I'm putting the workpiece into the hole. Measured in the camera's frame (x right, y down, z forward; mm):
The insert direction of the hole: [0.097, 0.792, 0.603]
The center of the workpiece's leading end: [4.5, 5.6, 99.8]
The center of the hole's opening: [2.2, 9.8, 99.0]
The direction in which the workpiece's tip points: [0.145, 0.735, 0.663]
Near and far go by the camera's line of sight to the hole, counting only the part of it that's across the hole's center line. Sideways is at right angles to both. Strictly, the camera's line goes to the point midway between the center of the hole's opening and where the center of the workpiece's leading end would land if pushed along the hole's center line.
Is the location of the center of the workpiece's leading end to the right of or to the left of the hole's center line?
Right

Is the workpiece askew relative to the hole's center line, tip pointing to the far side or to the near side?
Far side

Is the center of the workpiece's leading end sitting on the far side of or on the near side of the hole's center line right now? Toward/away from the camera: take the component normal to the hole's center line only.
Far side
